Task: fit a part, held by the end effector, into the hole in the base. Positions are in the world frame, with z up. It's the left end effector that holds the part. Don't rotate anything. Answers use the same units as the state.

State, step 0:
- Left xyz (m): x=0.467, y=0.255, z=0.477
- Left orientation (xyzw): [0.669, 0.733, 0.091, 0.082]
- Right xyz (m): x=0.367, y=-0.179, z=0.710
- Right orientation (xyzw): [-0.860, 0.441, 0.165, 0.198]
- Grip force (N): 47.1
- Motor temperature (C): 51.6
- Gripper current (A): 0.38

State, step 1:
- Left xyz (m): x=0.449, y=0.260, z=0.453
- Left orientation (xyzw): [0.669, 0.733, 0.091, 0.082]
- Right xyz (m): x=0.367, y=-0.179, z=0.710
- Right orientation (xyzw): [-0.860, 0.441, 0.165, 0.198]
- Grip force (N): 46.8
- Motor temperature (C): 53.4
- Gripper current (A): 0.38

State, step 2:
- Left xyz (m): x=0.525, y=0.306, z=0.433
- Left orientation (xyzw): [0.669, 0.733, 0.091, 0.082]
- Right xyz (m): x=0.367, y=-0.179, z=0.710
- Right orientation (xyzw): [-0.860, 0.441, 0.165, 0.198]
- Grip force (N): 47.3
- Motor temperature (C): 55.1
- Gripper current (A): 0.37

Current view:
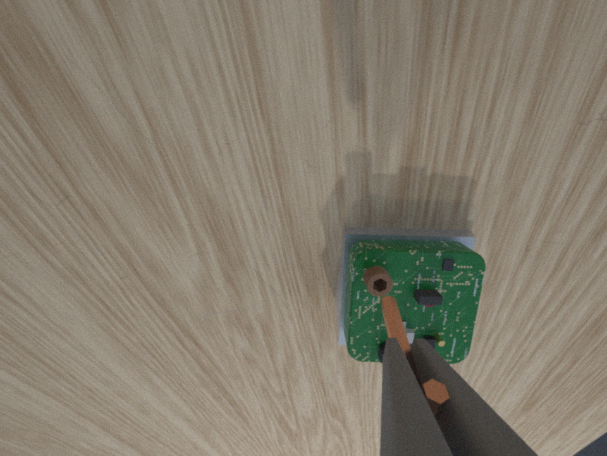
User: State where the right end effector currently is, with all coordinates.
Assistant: x=0.367, y=-0.179, z=0.710
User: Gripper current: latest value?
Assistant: 0.37 A
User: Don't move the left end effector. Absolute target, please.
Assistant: x=0.525, y=0.306, z=0.433
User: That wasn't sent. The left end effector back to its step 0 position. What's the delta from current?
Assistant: x=-0.058, y=-0.051, z=0.044
